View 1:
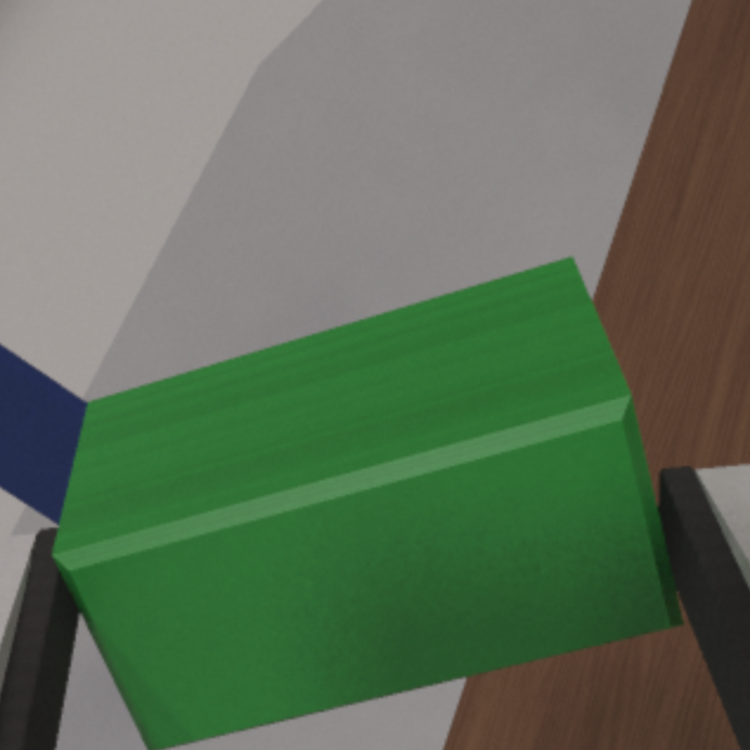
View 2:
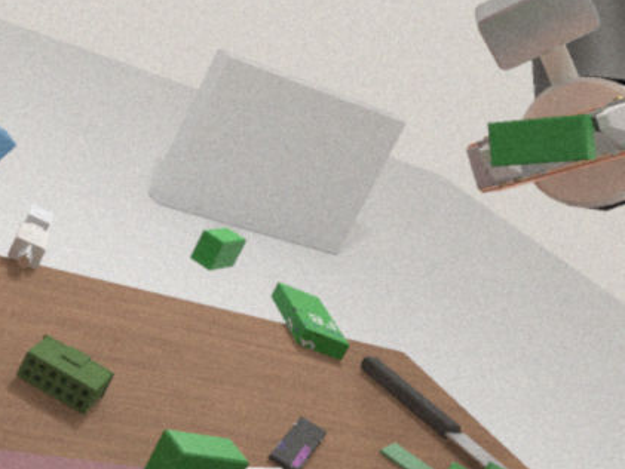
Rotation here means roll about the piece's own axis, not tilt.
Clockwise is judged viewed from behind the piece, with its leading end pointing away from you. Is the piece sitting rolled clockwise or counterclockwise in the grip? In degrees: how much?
counterclockwise, 11.8°
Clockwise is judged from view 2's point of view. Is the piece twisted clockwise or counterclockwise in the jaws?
clockwise
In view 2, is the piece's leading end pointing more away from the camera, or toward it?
toward
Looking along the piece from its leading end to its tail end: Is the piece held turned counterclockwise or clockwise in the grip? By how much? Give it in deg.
clockwise, 11.8°
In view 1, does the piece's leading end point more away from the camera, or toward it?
away
